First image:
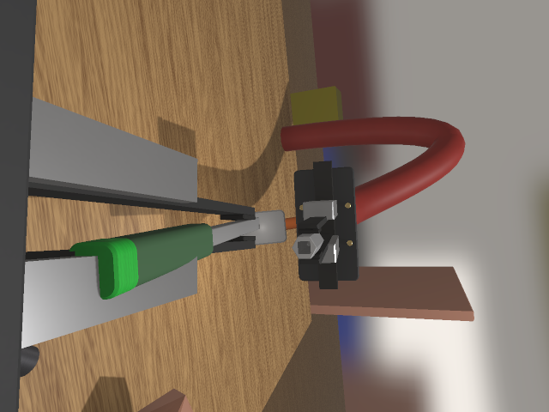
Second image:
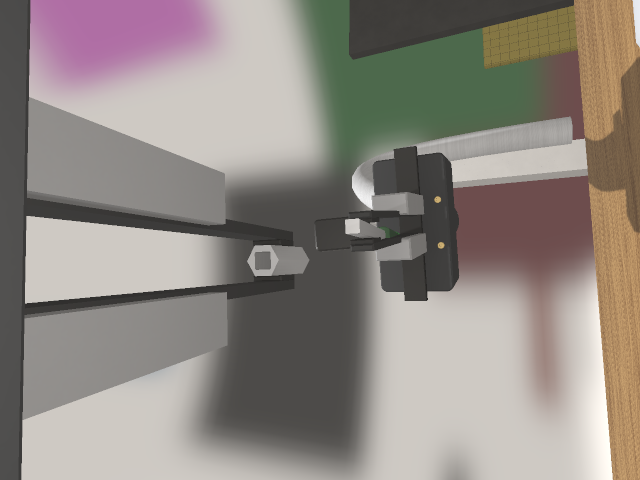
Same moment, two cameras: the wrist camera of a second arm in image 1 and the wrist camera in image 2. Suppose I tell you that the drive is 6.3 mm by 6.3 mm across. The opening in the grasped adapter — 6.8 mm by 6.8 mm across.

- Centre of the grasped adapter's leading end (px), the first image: (304, 247)
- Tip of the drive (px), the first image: (253, 223)
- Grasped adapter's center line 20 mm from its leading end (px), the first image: (310, 242)
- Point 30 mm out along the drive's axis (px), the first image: (267, 219)
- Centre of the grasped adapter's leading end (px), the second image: (295, 260)
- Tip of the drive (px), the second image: (352, 226)
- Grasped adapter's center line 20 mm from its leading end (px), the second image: (275, 260)
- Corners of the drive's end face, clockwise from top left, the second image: (345, 219), (359, 218), (359, 233), (345, 233)
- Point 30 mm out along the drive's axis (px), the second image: (333, 219)
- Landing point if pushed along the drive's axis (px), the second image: (296, 260)
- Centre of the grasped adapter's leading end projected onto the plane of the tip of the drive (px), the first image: (304, 247)
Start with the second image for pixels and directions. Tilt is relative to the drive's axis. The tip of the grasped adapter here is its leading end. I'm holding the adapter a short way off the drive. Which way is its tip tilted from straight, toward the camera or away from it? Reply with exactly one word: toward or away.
toward
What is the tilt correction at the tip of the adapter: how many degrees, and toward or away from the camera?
2° away from the camera
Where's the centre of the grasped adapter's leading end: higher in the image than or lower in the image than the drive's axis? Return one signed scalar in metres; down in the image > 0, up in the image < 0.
0.0186
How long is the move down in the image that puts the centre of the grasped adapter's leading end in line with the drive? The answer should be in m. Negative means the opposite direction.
-0.0186
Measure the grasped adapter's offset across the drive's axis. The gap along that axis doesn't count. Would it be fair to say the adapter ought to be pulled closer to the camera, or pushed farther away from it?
pulled
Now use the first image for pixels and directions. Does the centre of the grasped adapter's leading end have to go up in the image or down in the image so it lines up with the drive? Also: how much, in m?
0.0124 m up
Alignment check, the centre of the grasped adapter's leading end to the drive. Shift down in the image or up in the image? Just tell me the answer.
Up
